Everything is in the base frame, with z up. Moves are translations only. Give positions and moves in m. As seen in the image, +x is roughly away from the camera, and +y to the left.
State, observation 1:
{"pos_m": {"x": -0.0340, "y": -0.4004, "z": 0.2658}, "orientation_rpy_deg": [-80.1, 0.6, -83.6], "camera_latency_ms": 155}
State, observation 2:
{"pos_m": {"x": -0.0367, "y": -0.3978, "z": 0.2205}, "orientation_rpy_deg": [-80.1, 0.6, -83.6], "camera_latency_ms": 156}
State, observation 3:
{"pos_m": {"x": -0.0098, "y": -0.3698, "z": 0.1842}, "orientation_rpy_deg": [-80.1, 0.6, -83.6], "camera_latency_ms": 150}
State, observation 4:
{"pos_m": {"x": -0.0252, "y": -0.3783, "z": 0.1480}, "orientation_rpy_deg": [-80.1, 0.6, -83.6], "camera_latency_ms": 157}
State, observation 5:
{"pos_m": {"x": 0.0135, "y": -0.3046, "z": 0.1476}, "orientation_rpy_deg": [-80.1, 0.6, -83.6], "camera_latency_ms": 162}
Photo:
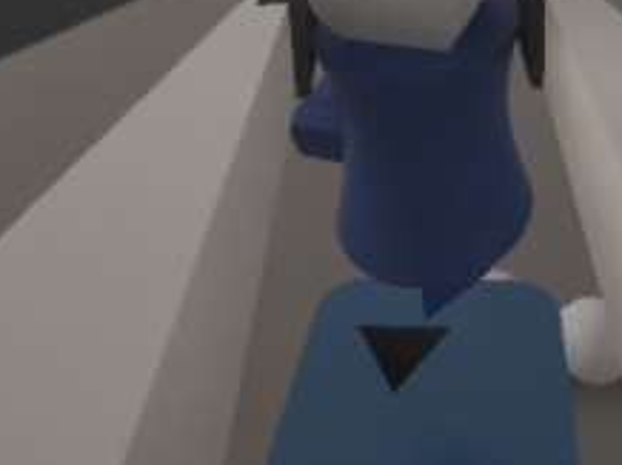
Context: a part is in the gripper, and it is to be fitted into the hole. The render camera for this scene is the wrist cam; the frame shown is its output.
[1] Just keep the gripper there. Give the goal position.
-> {"x": 0.0135, "y": -0.3046, "z": 0.1476}

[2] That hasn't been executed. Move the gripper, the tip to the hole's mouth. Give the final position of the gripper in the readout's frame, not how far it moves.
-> {"x": 0.0195, "y": -0.2944, "z": 0.1284}

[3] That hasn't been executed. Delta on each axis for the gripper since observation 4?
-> {"x": 0.0387, "y": 0.0737, "z": -0.0004}

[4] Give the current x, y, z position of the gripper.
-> {"x": 0.0135, "y": -0.3046, "z": 0.1476}
